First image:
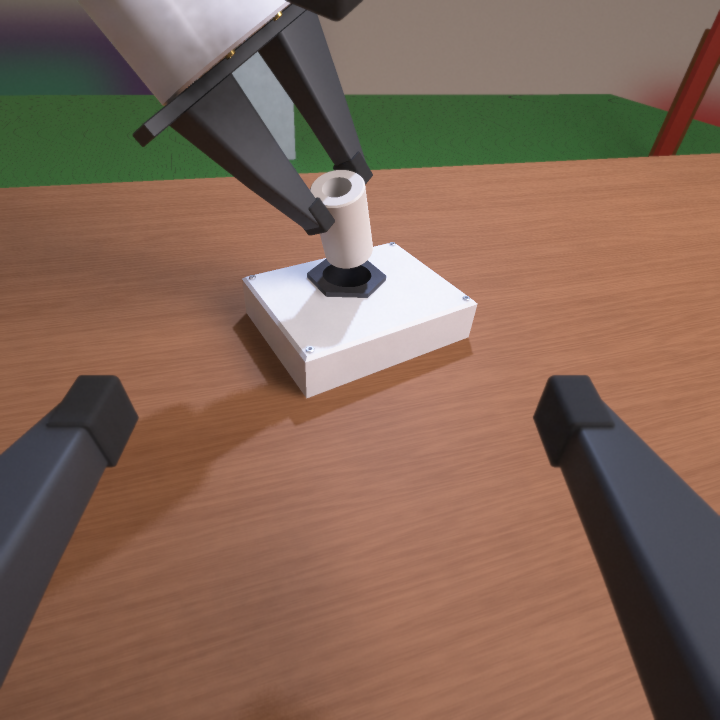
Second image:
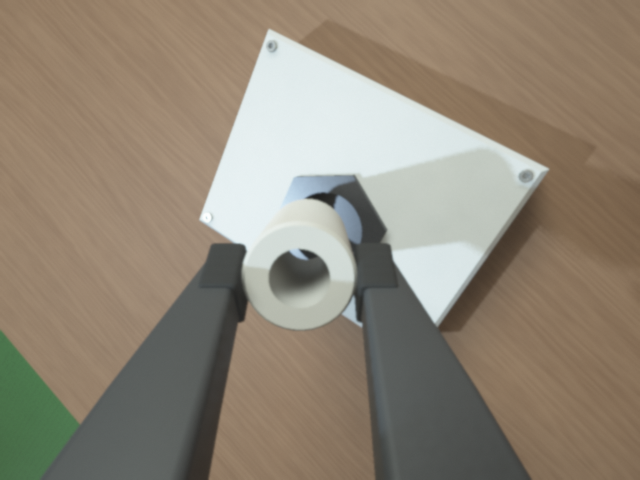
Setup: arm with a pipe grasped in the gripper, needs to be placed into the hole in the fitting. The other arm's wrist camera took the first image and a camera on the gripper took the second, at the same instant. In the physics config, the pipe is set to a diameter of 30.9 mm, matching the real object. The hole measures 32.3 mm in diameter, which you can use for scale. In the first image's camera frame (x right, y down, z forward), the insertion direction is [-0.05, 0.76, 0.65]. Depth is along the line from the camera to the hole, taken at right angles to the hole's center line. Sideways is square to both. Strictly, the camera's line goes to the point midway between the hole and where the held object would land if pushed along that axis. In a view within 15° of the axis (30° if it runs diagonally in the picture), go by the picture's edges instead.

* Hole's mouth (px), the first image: [347, 274]
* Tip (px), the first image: [348, 250]
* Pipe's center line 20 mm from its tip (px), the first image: [344, 226]
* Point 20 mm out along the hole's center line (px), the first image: [348, 246]
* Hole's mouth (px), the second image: [325, 229]
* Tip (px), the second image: [306, 238]
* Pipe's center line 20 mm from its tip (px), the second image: [304, 252]
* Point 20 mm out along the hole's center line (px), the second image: [306, 240]
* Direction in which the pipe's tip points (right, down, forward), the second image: [0.00, -0.20, 0.98]
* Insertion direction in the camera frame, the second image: [0.36, -0.21, 0.91]
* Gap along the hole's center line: 0.0170 m
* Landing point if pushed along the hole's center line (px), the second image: [322, 229]
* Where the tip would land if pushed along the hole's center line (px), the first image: [347, 273]

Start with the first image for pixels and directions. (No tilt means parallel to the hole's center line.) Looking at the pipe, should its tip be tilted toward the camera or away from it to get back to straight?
toward

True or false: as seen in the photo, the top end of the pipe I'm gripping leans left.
True

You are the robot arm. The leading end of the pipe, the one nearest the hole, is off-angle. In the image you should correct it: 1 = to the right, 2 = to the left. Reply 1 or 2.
2

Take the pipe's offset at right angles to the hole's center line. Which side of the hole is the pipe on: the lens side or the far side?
the far side

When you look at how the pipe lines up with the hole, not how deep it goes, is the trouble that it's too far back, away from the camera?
Yes
